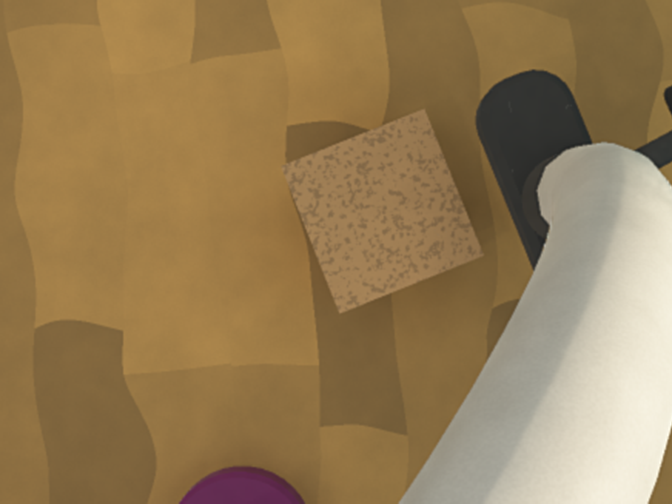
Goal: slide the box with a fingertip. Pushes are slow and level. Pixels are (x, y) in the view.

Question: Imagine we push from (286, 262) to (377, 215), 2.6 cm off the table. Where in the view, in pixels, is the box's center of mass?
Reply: (380, 213)

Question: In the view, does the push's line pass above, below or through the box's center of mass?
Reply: Through it

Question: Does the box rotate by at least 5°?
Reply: No.
